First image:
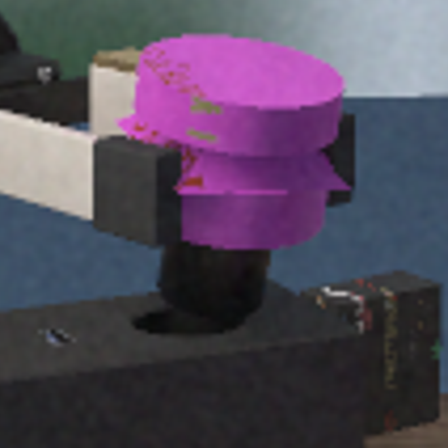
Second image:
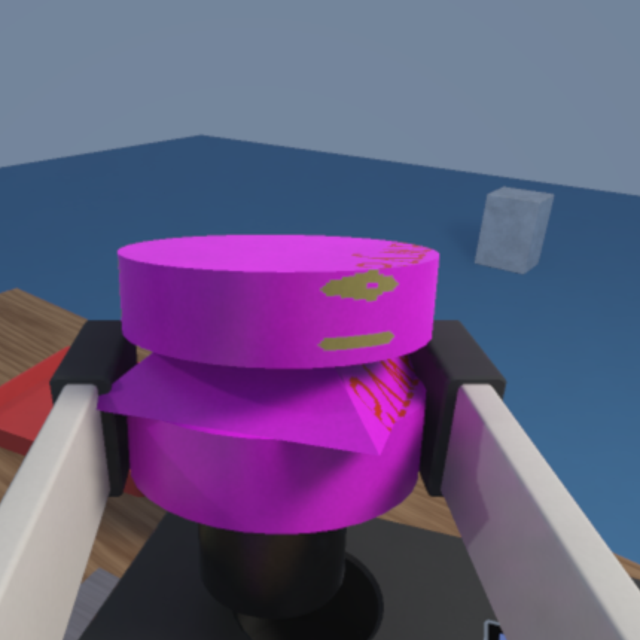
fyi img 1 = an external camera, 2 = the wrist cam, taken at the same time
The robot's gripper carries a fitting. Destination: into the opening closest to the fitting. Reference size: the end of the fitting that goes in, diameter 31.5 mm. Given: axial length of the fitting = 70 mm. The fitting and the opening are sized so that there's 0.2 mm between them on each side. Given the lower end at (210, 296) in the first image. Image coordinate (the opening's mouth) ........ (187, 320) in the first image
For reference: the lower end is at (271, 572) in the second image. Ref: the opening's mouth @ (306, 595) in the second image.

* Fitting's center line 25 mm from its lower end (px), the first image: (221, 217)

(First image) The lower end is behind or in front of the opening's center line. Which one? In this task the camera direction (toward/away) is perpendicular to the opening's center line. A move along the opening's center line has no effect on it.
Behind
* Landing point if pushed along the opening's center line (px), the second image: (270, 590)

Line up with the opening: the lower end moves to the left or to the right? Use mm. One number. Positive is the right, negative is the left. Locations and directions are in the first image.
-6.7

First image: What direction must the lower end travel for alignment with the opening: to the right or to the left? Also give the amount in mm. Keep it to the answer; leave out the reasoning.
Left, 6.7 mm
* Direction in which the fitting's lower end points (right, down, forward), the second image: [0.00, 0.96, 0.29]

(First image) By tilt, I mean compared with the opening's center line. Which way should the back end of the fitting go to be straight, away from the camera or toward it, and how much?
Away from the camera, 9 degrees.

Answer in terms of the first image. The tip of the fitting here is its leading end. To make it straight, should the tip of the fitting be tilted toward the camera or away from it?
The tip should be tilted 9° toward the camera.
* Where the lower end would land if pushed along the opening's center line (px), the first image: (210, 315)
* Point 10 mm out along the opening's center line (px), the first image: (186, 286)
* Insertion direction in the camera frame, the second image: [0.00, 0.88, 0.48]
